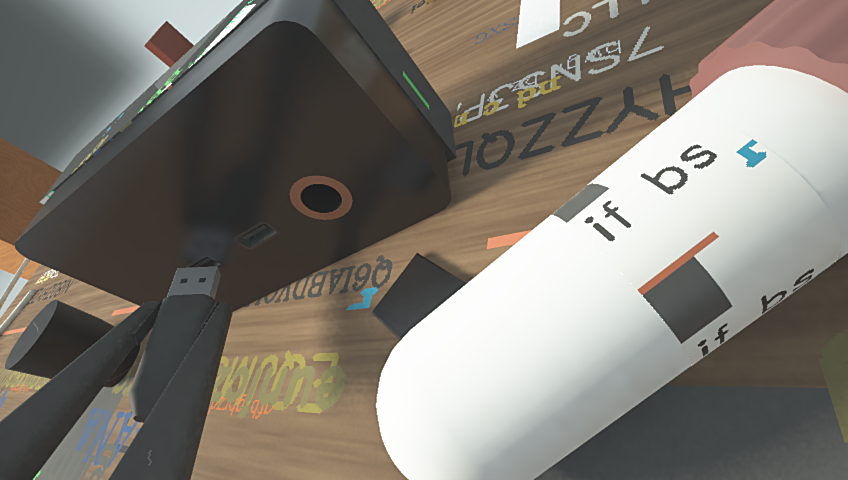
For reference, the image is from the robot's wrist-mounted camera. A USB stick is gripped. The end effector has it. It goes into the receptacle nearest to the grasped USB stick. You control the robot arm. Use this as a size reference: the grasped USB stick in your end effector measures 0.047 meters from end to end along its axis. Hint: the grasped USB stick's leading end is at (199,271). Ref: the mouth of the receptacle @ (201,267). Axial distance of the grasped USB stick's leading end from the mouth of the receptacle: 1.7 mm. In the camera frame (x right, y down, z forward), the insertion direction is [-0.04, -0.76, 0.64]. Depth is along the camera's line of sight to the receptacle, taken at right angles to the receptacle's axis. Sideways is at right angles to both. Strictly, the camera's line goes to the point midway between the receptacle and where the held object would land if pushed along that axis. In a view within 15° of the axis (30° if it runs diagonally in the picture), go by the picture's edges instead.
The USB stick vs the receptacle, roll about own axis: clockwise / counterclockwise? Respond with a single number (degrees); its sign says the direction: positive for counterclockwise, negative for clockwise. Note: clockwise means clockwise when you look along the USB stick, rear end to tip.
-39.1
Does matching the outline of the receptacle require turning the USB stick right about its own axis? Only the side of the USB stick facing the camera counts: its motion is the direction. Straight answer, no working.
no
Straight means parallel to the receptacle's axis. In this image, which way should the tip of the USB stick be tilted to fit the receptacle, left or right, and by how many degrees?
Right, 2.2 degrees
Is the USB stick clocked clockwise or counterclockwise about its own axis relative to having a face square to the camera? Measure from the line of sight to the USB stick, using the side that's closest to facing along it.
counterclockwise
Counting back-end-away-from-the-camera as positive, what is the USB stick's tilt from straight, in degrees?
-7.1 degrees
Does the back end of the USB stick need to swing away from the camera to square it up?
Yes
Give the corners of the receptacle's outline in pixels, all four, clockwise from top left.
(182,270), (206,256), (220,264), (196,277)
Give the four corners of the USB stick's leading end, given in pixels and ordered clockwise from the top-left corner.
(177,267), (217,265), (221,275), (181,276)
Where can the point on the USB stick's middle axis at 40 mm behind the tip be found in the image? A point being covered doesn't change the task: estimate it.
(162,390)
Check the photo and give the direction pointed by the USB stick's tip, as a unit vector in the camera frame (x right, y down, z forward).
[-0.14, -0.70, 0.70]
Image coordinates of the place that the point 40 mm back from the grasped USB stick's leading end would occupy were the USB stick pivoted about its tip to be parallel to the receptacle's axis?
(152,396)
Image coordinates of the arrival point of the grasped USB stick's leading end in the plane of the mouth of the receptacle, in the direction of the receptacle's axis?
(201,266)
